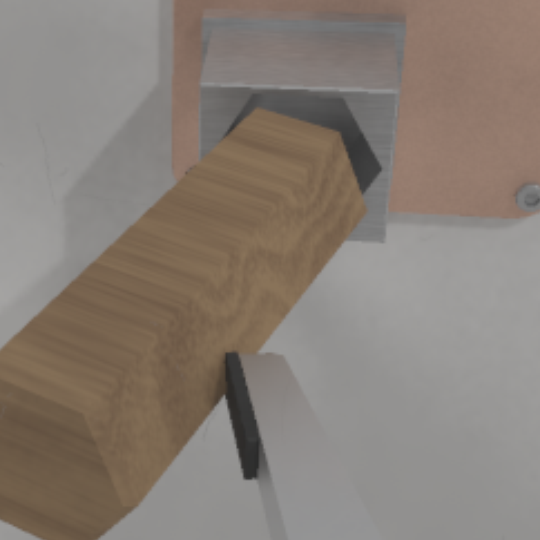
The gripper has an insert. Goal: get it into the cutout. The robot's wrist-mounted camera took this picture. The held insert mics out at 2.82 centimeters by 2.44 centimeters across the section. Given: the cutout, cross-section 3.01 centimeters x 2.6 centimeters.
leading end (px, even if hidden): [288, 182]
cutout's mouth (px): [293, 164]
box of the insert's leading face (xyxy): [221, 115, 358, 247]
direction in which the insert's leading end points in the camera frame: [0.51, -0.43, 0.74]
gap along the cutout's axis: 12 mm
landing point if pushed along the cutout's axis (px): [291, 152]
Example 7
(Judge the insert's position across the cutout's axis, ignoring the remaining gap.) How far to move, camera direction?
2 mm away from the camera.
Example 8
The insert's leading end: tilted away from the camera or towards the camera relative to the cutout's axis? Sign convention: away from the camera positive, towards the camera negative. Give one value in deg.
-1
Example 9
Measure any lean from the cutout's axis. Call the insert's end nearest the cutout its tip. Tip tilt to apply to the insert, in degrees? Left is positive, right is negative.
+19°
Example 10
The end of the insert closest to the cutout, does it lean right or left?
It leans right.
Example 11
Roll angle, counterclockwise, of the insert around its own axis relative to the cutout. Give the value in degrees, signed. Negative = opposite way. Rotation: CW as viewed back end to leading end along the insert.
-7
